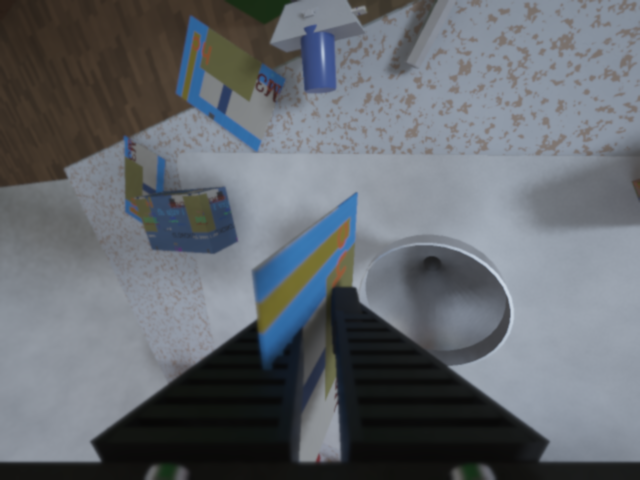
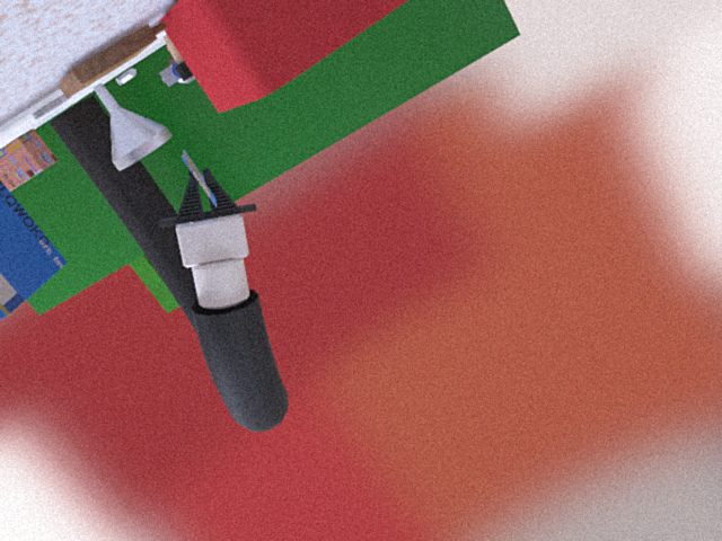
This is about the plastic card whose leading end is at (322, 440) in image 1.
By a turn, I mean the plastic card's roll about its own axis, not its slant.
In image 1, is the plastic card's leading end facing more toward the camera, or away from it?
Away

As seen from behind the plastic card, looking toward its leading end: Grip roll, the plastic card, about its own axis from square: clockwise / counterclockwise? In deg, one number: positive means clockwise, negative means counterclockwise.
24

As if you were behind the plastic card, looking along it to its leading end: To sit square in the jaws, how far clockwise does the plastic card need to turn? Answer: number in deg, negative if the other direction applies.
-24

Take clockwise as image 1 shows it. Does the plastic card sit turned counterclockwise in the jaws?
No

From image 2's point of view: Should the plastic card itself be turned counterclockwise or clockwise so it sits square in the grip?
Clockwise
